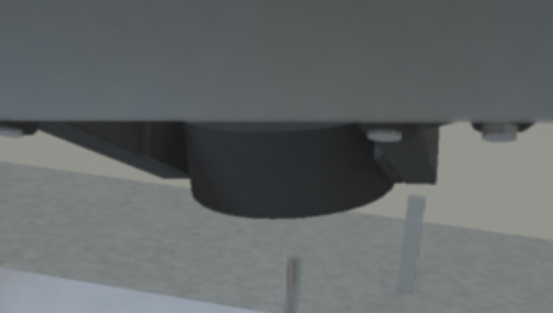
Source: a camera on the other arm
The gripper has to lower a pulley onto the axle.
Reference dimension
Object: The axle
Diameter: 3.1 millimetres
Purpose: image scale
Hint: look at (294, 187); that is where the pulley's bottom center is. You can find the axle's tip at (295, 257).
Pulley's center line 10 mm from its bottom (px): (291, 140)
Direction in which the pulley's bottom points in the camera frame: [0.04, 0.91, 0.41]
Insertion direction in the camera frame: [-0.10, 0.94, 0.33]
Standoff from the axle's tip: 15.0 mm
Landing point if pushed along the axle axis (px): (289, 255)
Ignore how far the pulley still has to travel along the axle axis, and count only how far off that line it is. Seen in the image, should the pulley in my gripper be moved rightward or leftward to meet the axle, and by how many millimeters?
Rightward, 1.3 mm
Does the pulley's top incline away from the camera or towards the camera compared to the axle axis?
Towards
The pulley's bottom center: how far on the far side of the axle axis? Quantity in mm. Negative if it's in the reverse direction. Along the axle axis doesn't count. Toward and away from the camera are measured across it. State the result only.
+1.5
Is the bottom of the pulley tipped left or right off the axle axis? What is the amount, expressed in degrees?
Right, 8 degrees
